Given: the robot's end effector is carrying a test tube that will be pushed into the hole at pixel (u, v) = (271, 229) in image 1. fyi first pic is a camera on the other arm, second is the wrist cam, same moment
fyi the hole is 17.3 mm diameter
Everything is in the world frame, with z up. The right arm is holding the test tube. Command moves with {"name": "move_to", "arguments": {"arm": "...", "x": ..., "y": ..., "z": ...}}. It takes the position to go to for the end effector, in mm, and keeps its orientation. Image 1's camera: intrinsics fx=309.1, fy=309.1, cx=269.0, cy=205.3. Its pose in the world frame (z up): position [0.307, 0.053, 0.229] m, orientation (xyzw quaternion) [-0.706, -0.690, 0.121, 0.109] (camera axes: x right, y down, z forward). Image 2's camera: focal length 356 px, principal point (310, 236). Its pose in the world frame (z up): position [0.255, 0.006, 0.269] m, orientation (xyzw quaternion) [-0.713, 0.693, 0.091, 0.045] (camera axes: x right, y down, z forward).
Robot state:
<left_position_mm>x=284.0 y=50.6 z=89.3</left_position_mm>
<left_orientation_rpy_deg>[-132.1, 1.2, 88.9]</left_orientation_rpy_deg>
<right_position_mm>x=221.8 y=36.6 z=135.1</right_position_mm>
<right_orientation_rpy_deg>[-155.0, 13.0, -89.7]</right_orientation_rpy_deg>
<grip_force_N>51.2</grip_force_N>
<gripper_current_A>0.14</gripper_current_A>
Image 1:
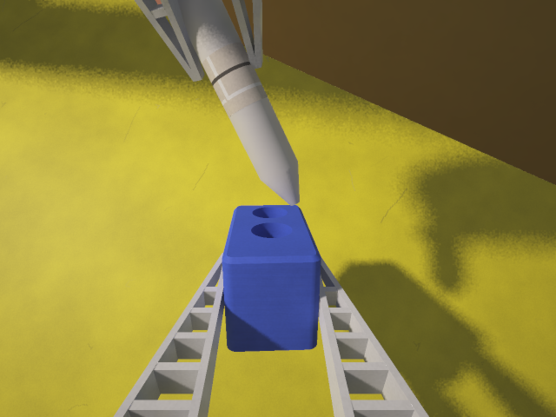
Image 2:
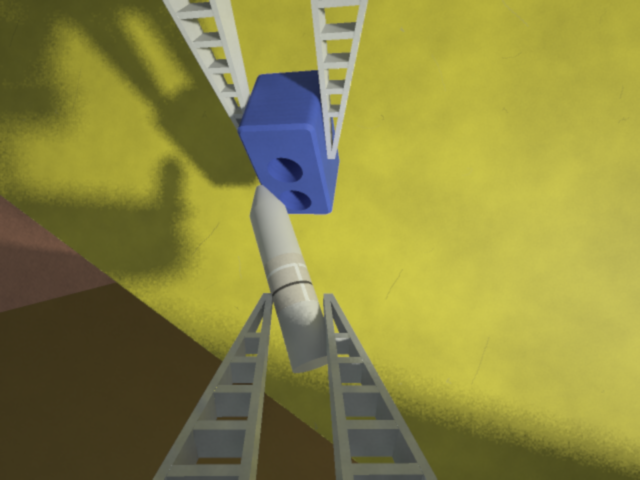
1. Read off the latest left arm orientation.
[-132.1, 1.2, 88.9]

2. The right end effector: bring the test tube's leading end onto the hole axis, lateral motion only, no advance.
{"name": "move_to", "arguments": {"arm": "right", "x": 221.1, "y": 27.1, "z": 134.5}}
